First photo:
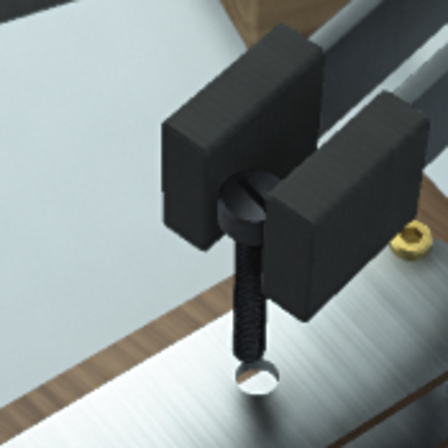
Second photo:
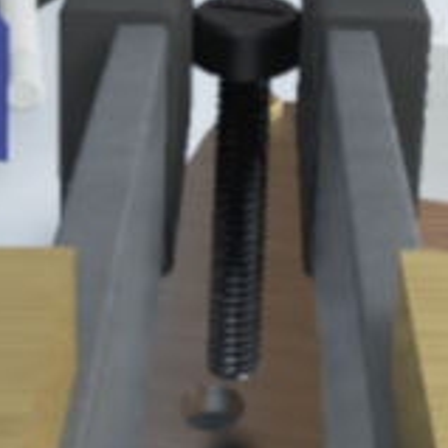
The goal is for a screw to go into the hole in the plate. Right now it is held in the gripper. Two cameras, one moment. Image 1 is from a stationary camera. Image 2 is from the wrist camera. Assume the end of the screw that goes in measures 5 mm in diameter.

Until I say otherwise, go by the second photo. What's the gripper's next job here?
Shift the screw 1.9 mm to the left. Then guide it straight in.
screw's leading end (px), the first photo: (248, 350)
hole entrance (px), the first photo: (257, 376)
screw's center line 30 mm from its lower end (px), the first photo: (253, 222)
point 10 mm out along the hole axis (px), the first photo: (259, 337)
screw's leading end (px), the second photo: (233, 365)
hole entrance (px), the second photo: (211, 406)
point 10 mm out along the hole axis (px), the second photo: (214, 314)
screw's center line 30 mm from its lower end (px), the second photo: (245, 70)
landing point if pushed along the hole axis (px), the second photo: (231, 408)
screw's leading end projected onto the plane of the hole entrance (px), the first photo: (247, 368)
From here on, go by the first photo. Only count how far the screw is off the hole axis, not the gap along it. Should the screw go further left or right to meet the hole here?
right
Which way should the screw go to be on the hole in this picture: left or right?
right
